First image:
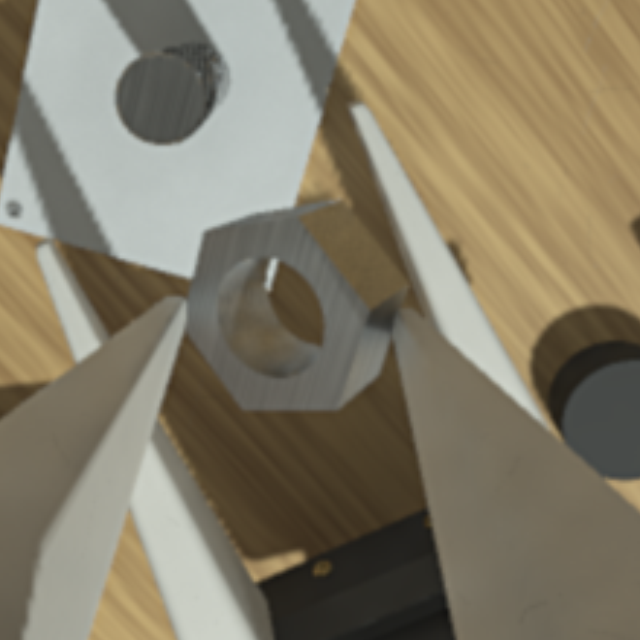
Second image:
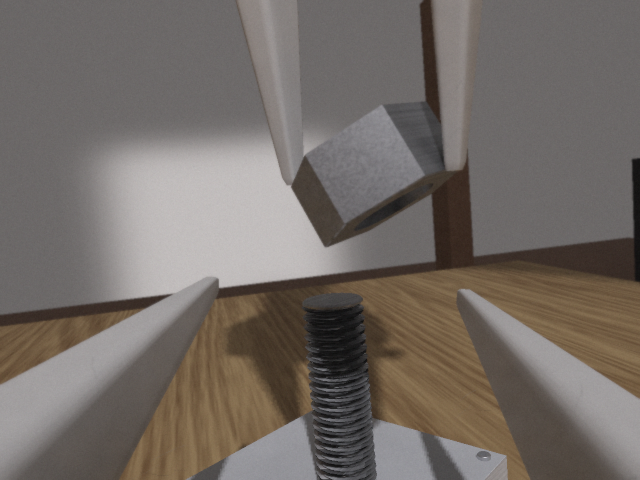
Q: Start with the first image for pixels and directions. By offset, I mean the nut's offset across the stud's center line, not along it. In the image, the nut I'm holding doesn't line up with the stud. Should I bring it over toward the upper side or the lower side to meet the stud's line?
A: upper

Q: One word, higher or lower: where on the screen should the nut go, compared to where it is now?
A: higher

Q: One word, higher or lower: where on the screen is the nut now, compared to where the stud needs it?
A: lower

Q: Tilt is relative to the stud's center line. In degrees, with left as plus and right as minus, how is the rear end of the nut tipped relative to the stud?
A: +28°

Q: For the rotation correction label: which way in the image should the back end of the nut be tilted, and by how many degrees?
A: Right, 28°

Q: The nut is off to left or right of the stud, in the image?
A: Right

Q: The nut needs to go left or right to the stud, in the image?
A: Left
